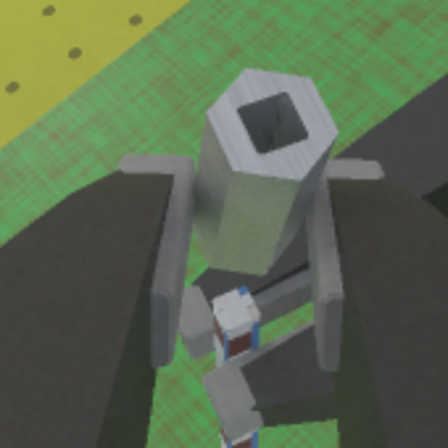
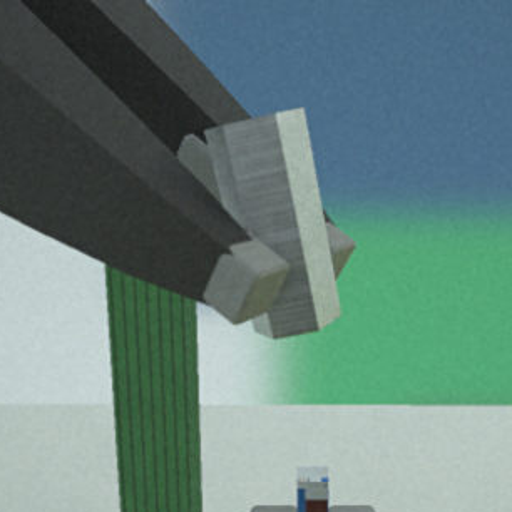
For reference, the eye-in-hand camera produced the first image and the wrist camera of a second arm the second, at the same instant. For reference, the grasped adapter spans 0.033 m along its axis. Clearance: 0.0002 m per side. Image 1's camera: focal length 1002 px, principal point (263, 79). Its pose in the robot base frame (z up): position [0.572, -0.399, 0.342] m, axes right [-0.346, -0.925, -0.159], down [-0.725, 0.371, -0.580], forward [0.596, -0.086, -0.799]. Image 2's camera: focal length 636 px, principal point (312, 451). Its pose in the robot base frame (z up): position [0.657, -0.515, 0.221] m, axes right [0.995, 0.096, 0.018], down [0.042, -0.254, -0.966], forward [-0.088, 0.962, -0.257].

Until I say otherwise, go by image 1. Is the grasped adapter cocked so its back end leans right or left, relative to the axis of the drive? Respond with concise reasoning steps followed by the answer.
Leading end at (242, 227)
30 mm back along its center line: (269, 134)
If it were straight, that would be at (240, 99)
The difference has a component of 27.6 px right
At about 8.24 px/mm, that's 27.6 / 8.24 = 3.3 mm
Its back end leans asin(3.3 / 30) = 6° that way, so its leading end points left
Final answer: Right
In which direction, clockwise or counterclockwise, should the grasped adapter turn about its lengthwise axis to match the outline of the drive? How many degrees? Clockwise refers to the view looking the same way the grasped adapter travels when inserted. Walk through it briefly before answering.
Across its leading end, its midline runs from (198, 243) to (284, 211)
Matched to the drive, that would run from (198, 244) to (284, 211)
So it's rolled about 1° clockwise
Final answer: Counterclockwise, 1°
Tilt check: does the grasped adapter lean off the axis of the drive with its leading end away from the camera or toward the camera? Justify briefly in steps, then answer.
Leading end at (242, 227)
30 mm back along its center line: (269, 134)
If it were straight, that would be at (240, 99)
The difference has a component of 32.6 px toward the camera
At about 6.55 px/mm, that's 32.6 / 6.55 = 5.0 mm
Its back end leans asin(5.0 / 30) = 10° that way, so its leading end points away from the camera
Final answer: Away
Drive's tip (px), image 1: (236, 307)
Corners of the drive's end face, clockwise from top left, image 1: (211, 299), (245, 285), (261, 315), (227, 330)
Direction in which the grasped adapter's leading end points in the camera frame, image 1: [-0.13, 0.50, 0.86]
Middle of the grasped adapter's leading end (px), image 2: (297, 324)
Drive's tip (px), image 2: (312, 474)
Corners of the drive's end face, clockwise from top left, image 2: (297, 466), (328, 466), (329, 481), (296, 481)
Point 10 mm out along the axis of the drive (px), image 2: (312, 427)
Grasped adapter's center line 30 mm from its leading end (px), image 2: (258, 140)
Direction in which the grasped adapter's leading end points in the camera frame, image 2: [0.20, 0.87, 0.45]
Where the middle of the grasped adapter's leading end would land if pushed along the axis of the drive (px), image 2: (299, 474)
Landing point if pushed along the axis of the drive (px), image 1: (243, 320)
